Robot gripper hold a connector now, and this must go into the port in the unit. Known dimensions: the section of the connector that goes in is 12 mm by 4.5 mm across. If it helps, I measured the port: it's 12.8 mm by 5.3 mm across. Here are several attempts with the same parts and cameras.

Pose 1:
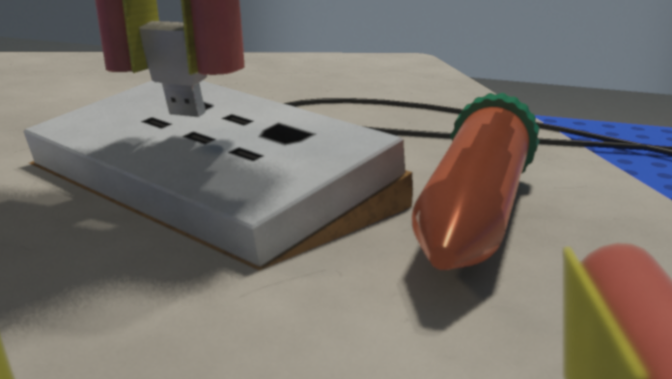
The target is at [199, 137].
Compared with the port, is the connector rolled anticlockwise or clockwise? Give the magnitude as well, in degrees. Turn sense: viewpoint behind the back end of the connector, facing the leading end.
18.6° anticlockwise
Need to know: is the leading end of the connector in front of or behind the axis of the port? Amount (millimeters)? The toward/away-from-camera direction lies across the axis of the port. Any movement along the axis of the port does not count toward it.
4 mm behind
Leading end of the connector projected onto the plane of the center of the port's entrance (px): [192, 134]

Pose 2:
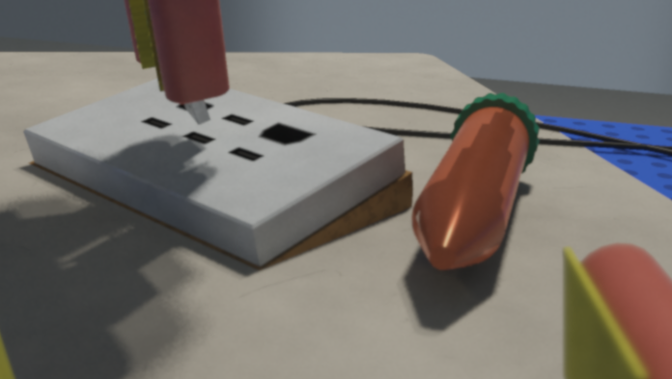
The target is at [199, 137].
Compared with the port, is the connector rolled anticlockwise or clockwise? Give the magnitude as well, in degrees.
21.0° clockwise
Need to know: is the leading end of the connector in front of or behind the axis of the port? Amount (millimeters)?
1 mm in front
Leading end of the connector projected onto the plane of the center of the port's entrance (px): [203, 138]

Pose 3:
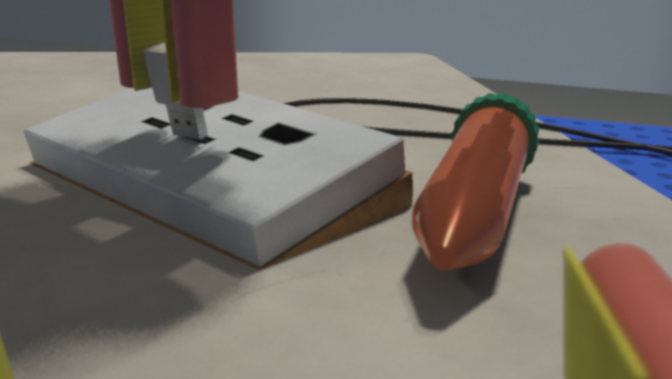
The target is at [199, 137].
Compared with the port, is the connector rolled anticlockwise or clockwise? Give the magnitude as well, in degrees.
12.9° anticlockwise
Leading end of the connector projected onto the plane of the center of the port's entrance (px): [191, 138]

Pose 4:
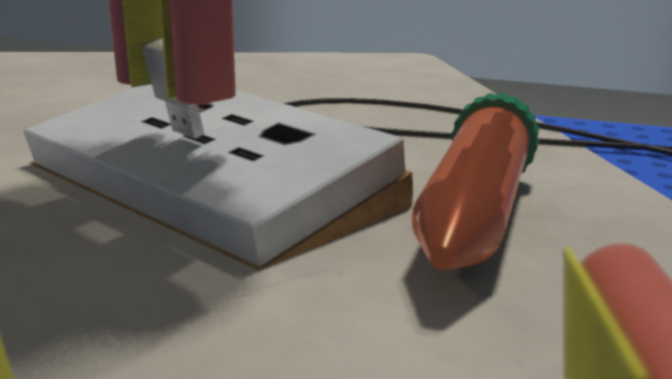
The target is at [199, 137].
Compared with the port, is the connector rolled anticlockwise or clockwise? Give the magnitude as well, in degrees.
0.1° anticlockwise
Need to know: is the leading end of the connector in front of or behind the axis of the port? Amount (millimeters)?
2 mm in front
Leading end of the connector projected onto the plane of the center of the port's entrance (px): [190, 141]

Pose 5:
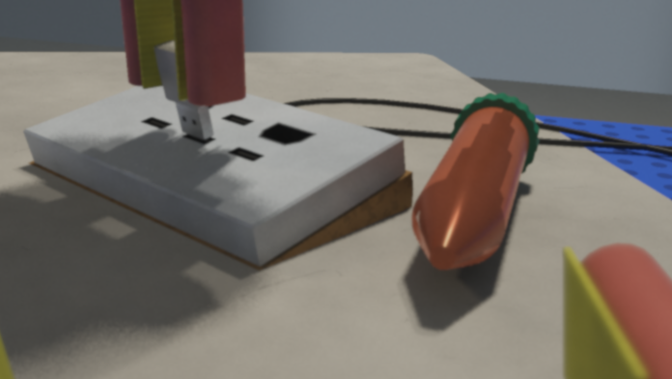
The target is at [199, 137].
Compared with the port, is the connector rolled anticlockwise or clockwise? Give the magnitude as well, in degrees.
0.0°
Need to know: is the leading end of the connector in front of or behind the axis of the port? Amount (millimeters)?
0 mm
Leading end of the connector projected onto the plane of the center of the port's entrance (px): [199, 137]

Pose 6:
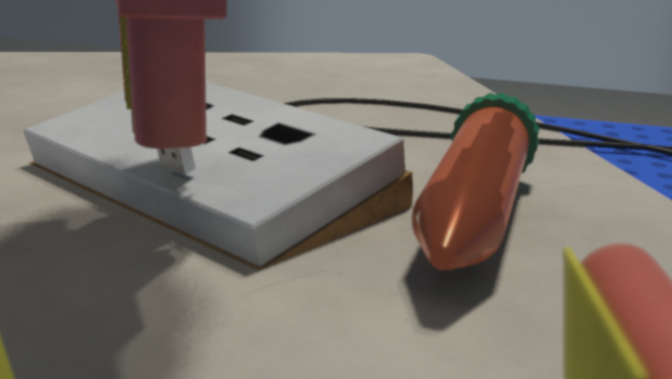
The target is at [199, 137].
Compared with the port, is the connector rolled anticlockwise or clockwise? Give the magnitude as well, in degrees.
1.4° anticlockwise
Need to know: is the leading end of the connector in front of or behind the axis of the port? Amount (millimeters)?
25 mm in front
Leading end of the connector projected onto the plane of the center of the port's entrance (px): [180, 173]

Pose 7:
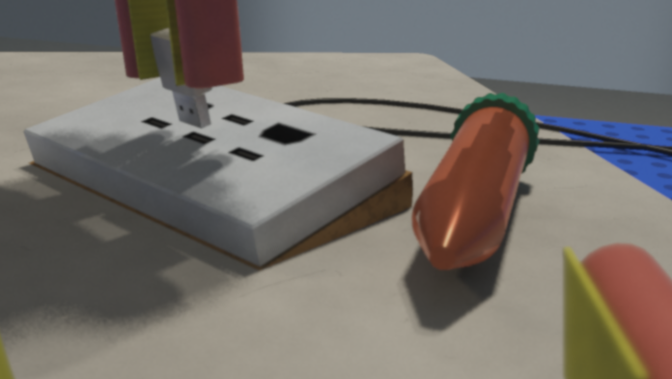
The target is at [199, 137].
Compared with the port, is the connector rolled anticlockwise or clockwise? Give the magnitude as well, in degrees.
0.0°
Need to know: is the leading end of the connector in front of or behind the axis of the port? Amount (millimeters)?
0 mm
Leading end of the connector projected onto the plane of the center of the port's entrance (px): [198, 137]

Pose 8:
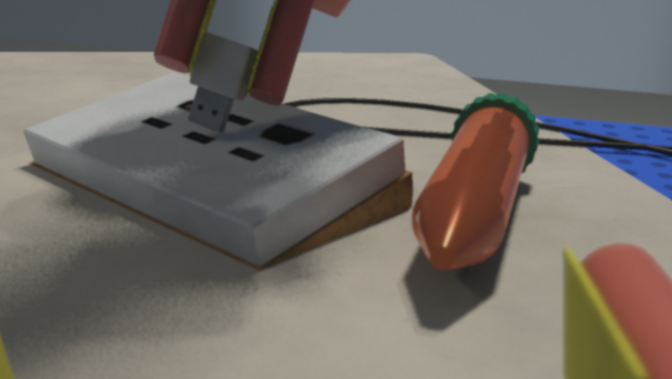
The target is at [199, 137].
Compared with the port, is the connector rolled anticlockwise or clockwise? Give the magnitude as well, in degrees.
23.4° anticlockwise
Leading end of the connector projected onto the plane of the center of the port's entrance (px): [207, 137]
